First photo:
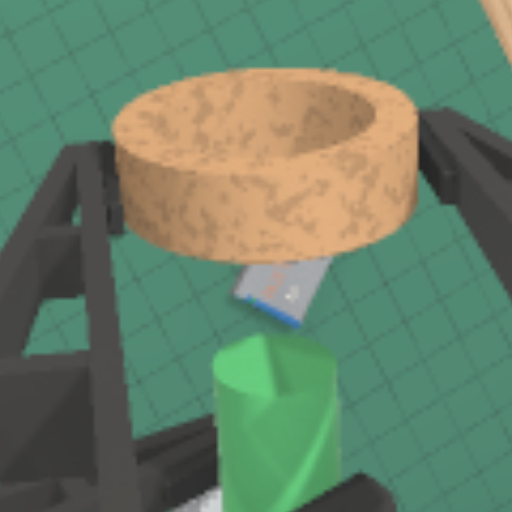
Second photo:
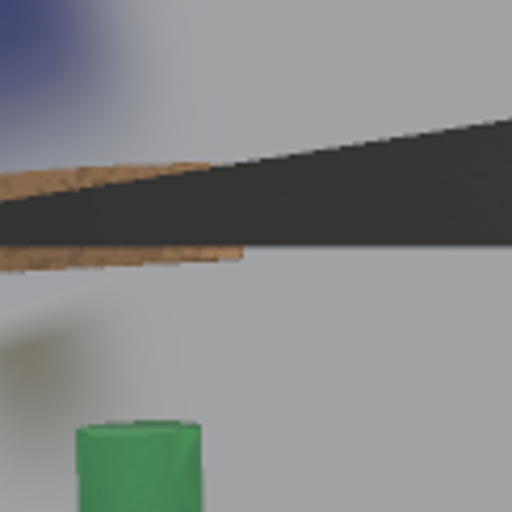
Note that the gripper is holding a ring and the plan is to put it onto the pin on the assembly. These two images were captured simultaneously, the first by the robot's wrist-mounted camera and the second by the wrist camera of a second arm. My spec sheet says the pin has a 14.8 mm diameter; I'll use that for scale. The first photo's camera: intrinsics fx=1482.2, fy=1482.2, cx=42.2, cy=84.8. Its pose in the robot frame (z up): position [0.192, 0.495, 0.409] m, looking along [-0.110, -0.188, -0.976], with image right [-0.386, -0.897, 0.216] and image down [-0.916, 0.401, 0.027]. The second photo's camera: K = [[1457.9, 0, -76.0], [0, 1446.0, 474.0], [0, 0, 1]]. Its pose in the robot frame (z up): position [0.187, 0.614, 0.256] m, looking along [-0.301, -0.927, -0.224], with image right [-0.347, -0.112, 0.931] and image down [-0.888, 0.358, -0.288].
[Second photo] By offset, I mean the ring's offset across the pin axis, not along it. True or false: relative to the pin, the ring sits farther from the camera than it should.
True
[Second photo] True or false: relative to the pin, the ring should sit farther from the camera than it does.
False
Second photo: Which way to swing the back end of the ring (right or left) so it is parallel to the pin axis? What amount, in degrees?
Left, 0.1 degrees
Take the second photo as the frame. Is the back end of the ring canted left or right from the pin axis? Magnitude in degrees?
Right, 0.1 degrees
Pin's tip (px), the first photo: [273, 363]
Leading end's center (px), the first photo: [267, 199]
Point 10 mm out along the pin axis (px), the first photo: [269, 288]
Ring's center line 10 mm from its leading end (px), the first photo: [262, 120]
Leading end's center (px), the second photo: [91, 267]
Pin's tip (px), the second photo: [137, 427]
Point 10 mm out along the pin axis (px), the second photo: [134, 343]
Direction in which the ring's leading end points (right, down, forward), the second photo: [0.05, 0.99, 0.13]
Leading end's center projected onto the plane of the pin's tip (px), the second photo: [97, 426]
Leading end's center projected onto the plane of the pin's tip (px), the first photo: [275, 341]
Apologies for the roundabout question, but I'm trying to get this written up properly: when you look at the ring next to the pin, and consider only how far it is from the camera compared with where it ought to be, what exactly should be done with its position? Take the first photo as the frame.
Move it closer to the camera
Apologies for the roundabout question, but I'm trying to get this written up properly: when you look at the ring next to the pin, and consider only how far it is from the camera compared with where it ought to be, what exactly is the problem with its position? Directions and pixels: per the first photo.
It's too far from the camera
